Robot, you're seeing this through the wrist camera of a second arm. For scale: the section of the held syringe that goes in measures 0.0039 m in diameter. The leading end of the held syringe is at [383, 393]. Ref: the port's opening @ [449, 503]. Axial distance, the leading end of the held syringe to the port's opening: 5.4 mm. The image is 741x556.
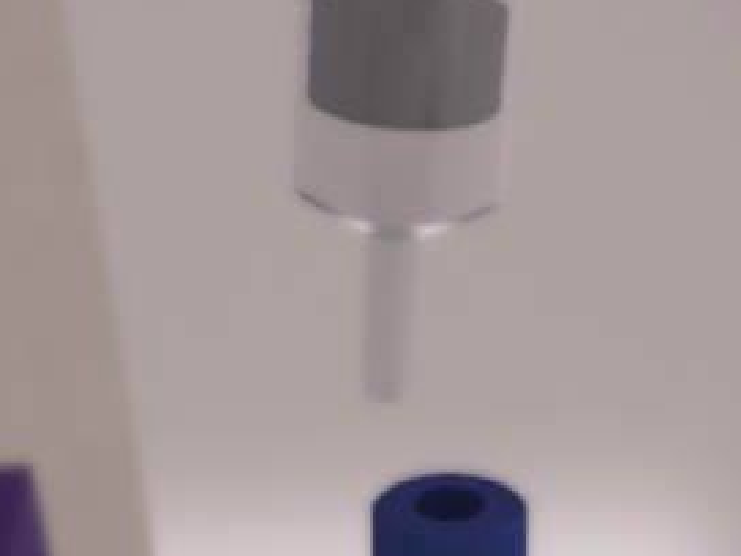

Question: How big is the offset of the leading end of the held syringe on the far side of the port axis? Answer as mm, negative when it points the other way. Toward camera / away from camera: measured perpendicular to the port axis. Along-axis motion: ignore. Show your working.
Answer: Leading end at [383, 393], port at [449, 503]
Gap along the axis ≈ 5.4 mm
Pushed straight in, it lands at [384, 464]
Its miss has a component of 39.8 px away from the camera
Scale that way ≈ 6.42 px/mm
Offset = 39.8 / 6.42 = 6.2 mm
So: +6.2
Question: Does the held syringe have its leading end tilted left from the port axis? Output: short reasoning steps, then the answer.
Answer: Leading end at [383, 393]
20 mm back along its center line: [402, 110]
If it were straight, that would be at [379, 104]
The difference has a component of 23.1 px right
At about 15.73 px/mm, that's 23.1 / 15.73 = 1.5 mm
Its rear end leans asin(1.5 / 20) = 4° that way, so its leading end points left
So: Yes
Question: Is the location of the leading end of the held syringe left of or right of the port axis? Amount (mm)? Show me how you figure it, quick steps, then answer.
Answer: Leading end at [383, 393], port at [449, 503]
Gap along the axis ≈ 5.4 mm
Pushed straight in, it lands at [384, 464]
Its miss has a component of 64.5 px left
Scale that way ≈ 14.67 px/mm
Offset = 64.5 / 14.67 = 4.4 mm
So: Left, 4.4 mm
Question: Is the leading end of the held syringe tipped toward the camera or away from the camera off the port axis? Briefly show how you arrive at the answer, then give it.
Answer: If it were straight, the held syringe would be seen about 67° from end-on
It's seen about 63° from end-on
Its rear end leans 67 - 63 = 4° toward the camera, so its leading end points away from the camera
So: Away
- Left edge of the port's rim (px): [411, 503]
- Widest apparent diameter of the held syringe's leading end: 45 px
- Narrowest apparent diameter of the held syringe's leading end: 20 px
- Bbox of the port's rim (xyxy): [411, 486, 487, 520]
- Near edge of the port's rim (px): [450, 520]
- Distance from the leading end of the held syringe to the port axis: 7.6 mm
